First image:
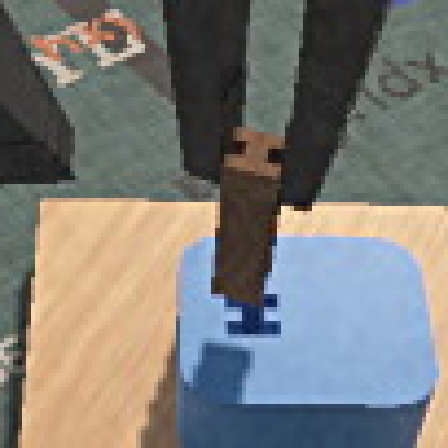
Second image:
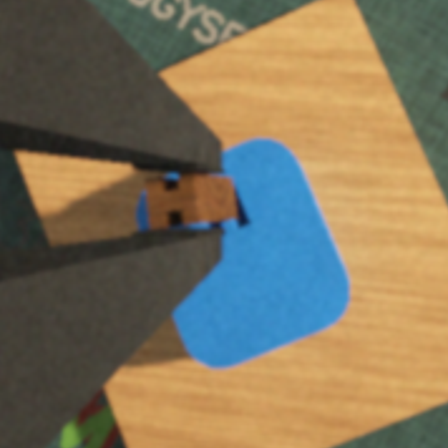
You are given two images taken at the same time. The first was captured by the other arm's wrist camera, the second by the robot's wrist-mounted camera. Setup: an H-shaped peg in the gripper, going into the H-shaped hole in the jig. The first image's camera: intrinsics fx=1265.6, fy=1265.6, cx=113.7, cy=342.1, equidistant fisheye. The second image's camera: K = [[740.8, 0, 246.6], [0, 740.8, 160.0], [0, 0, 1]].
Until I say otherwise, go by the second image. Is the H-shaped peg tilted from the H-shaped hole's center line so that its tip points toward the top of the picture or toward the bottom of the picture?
Up

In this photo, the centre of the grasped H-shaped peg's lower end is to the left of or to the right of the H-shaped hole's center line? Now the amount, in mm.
Left, 0.5 mm

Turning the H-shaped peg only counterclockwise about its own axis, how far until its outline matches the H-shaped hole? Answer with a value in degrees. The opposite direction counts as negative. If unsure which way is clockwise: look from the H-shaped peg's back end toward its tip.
16

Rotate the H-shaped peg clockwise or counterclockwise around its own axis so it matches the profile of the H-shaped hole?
Counterclockwise

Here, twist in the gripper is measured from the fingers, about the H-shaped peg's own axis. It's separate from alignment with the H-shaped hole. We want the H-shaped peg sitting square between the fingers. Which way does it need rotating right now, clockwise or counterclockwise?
It needs rotating clockwise, by 7°.

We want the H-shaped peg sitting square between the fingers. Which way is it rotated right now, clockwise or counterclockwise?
Right now it's rotated counterclockwise, by 7°.

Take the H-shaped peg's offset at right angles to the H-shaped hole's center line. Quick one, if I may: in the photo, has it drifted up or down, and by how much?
Up, 2.6 mm

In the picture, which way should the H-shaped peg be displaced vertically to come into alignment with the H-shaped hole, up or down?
Down
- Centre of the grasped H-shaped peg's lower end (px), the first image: (241, 281)
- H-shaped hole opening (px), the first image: (252, 315)
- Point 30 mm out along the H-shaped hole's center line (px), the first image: (266, 197)
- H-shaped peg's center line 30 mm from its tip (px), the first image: (255, 164)
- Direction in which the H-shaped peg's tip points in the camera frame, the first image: [0.01, 0.58, 0.82]
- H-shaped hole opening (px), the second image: (223, 212)
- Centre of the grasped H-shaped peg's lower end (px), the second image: (214, 200)
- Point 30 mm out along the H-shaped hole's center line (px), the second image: (197, 210)
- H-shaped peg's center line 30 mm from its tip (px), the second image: (176, 200)
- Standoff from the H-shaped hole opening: 8.6 mm
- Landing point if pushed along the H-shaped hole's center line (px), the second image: (221, 201)
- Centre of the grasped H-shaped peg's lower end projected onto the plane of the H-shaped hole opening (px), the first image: (238, 312)

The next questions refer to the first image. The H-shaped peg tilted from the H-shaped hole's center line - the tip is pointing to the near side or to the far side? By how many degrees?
Far side, 4°

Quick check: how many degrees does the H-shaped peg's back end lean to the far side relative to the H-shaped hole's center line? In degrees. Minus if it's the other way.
-4
